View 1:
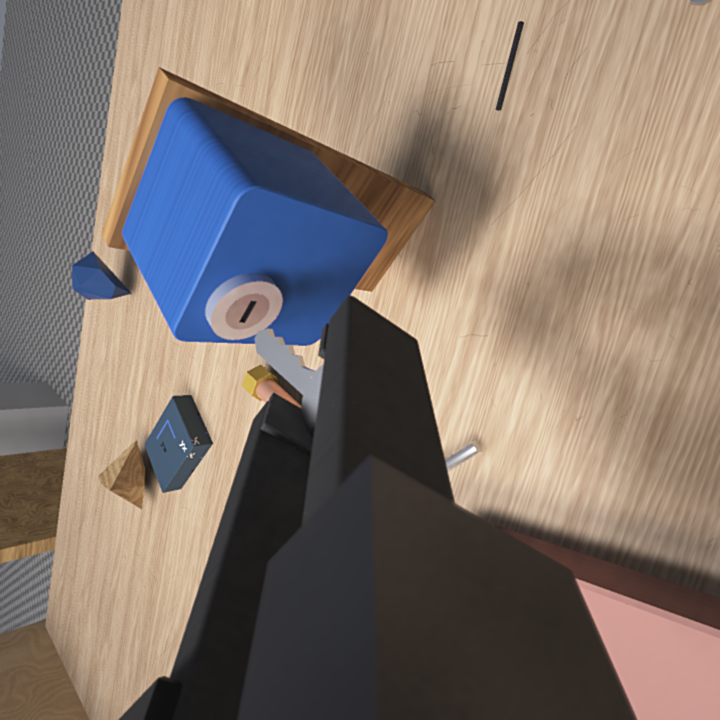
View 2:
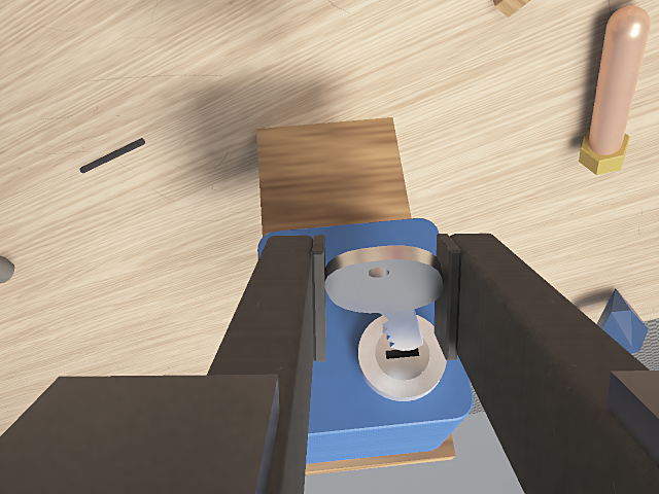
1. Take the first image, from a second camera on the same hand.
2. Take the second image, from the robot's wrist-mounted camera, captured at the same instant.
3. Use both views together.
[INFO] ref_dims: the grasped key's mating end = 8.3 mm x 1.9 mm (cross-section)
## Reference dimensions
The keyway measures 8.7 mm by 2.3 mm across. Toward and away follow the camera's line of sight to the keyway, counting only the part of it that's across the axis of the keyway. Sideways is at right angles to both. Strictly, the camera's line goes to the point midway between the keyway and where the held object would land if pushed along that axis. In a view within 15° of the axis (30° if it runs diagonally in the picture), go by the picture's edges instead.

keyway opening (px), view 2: (402, 353)
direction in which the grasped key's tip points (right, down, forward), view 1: [-0.68, -0.53, 0.50]

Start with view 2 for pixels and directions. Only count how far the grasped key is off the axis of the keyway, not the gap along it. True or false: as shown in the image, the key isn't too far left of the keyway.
True

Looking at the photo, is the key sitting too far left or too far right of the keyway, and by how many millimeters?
Too far right, 1 mm
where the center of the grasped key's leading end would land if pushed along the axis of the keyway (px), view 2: (403, 359)

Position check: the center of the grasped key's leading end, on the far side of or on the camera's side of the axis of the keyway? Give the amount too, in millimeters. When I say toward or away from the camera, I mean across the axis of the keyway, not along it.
camera's side, 1 mm

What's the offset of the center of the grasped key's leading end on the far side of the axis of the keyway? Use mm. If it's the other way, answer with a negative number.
-1

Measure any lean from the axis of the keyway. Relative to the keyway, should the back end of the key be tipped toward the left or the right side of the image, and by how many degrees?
Toward the right side, 13 degrees

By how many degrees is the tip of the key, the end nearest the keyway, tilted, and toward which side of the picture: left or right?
13° to the right
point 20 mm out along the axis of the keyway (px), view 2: (410, 327)
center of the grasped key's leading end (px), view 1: (258, 335)
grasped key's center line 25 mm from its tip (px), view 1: (313, 383)
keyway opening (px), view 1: (247, 311)

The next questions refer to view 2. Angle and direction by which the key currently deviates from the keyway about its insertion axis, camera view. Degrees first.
5° clockwise

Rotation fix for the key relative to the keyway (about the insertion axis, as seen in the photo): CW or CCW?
CCW
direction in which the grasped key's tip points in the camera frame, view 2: [0.23, 0.49, 0.84]
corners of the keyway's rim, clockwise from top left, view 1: (250, 300), (257, 301), (244, 322), (238, 322)
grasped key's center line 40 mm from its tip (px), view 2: (380, 272)
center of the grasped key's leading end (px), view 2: (407, 346)
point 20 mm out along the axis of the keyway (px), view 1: (277, 358)
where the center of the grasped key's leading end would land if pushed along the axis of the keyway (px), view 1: (243, 311)
